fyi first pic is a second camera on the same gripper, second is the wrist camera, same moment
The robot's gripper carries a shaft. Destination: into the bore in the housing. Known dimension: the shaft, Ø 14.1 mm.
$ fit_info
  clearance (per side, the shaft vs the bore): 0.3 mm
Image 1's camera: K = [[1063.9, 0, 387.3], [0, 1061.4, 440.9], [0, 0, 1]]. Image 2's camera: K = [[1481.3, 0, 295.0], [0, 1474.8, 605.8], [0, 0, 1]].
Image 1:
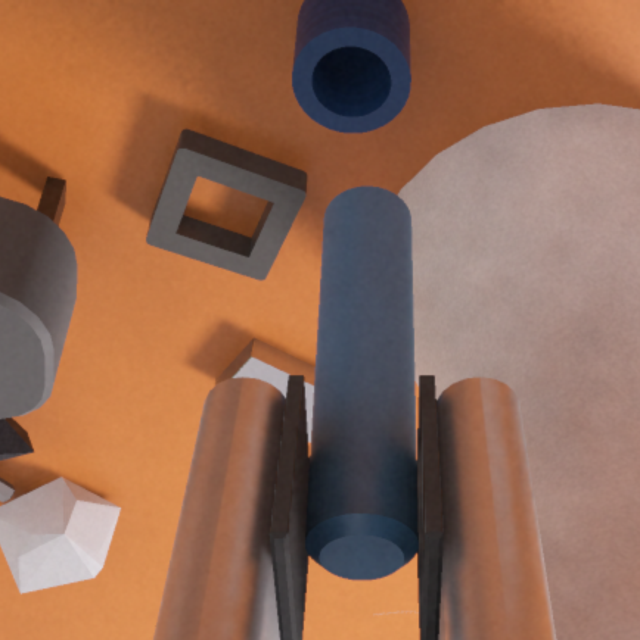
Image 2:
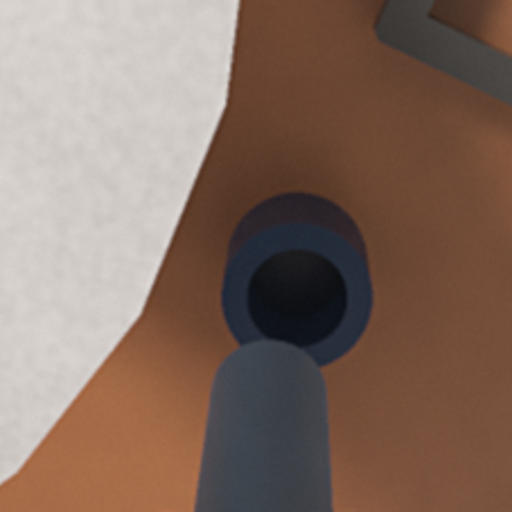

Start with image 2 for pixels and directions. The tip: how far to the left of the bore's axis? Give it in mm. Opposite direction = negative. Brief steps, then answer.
Tip at (269, 390), bore at (297, 299)
Gap along the axis ≈ 37.6 mm
Pushed straight in, it lands at (273, 298)
Its miss has a component of 24.0 px to the left
Scale that way ≈ 6.93 px/mm
Offset = 24.0 / 6.93 = 3.5 mm
=> 3.5
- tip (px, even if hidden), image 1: (367, 214)
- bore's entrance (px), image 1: (351, 82)
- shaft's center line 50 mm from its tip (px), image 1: (363, 457)
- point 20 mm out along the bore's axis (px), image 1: (349, 148)
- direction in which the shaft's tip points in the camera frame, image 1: [0.00, -0.78, 0.63]
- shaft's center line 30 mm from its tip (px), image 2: (264, 492)
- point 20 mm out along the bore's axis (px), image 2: (297, 344)
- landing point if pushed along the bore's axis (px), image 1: (370, 82)
